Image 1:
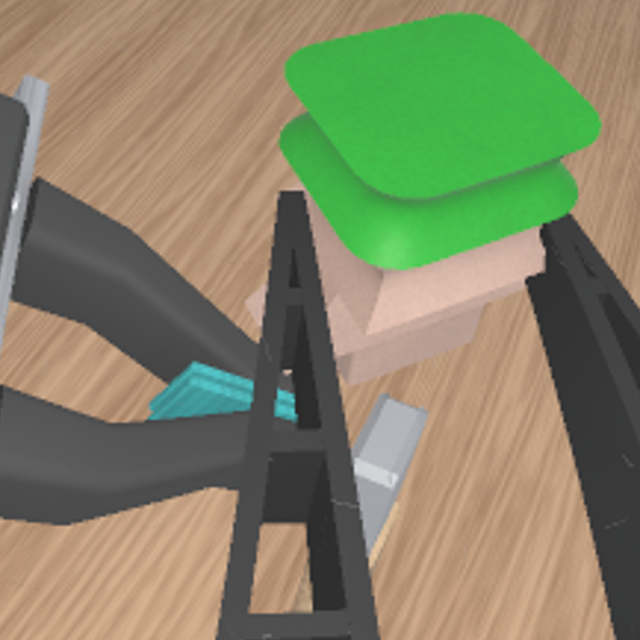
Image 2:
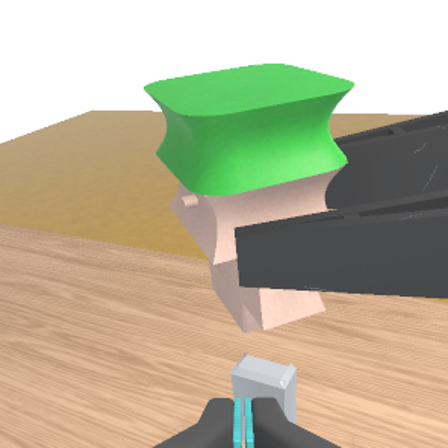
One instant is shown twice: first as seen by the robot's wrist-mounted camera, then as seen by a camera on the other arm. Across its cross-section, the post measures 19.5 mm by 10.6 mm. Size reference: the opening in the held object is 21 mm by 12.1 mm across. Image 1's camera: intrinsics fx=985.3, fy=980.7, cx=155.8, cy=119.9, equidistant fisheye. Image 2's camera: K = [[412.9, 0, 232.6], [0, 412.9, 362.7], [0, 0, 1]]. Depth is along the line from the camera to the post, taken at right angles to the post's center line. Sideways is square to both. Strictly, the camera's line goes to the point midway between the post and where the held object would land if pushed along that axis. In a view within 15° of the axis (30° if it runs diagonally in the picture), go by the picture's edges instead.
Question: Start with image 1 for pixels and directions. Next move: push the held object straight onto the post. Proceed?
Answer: No. Turn the held object 41 deg counterclockwise, as seen from its upper end. Shift the held object 4.9 mm right. Then push it straight on.

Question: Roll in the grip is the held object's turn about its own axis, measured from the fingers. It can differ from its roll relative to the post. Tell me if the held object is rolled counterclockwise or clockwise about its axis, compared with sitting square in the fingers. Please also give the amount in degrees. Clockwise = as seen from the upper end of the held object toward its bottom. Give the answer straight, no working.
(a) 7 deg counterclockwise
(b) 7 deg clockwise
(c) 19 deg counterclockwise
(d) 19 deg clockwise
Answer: c
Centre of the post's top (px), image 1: (389, 434)
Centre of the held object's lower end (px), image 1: (391, 330)
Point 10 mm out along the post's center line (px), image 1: (398, 404)
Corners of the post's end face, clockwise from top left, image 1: (383, 389), (429, 407), (395, 481), (346, 461)
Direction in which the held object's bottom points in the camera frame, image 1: [0.02, 0.77, 0.64]
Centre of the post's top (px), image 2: (263, 366)
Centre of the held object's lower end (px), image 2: (252, 301)
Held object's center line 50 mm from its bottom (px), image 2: (240, 86)
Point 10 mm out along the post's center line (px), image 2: (261, 343)
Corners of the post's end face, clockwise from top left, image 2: (244, 350), (295, 364), (284, 384), (231, 368)
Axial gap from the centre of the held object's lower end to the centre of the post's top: 28.9 mm
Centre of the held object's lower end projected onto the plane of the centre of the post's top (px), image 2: (257, 376)
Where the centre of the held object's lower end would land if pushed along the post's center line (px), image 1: (364, 425)

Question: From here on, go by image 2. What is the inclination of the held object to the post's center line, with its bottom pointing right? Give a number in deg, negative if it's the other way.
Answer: -1
